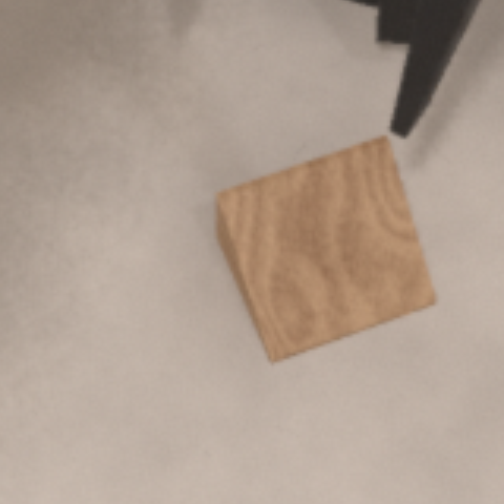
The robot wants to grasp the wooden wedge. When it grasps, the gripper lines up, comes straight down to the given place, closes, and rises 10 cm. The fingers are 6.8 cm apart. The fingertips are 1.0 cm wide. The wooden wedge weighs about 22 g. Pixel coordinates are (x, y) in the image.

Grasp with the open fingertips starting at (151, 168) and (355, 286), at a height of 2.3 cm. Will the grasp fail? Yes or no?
Yes
